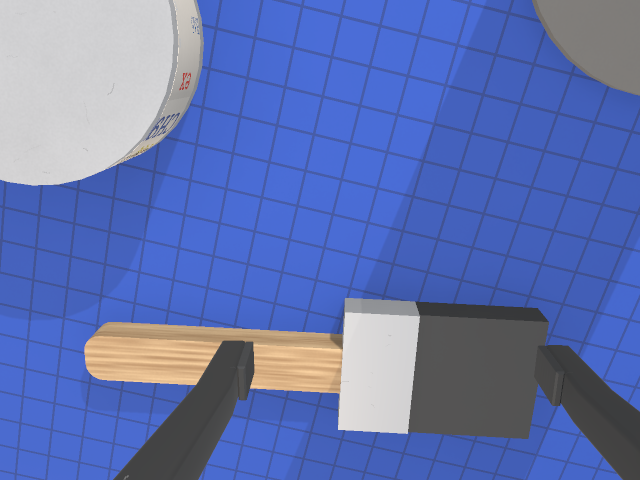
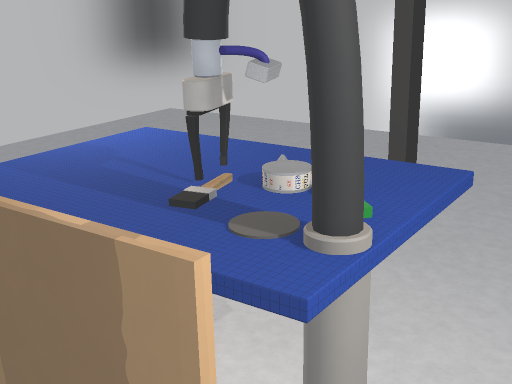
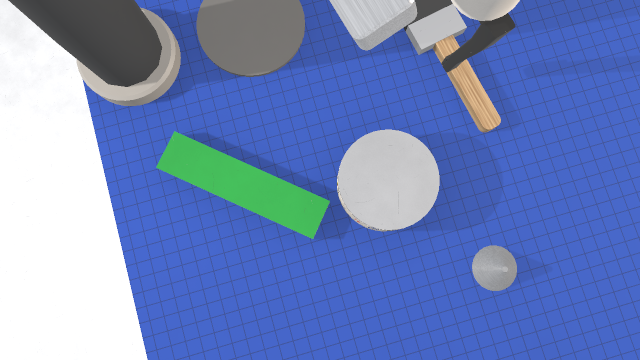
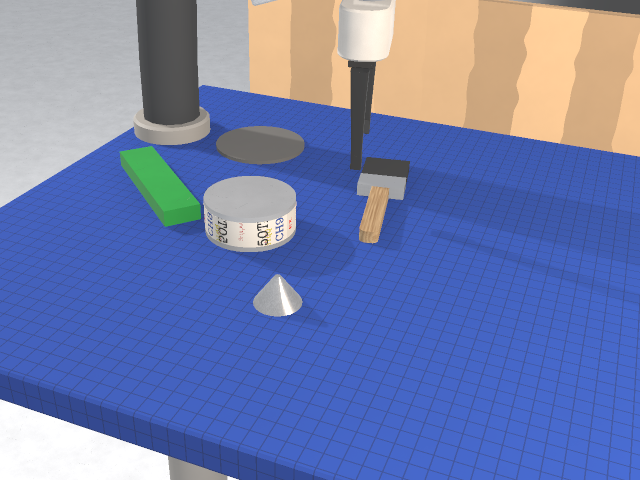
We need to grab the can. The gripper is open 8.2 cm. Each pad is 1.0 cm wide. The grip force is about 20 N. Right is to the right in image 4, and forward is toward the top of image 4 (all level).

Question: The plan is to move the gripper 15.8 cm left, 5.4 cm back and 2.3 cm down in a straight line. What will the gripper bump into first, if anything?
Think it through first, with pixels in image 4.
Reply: Path of the gripper's tip: (360, 149) to (199, 189)
Height above the table: 4.5 cm to 2.2 cm
After 7.6 cm, a finger hits the can at (286, 185).
Answer: The can
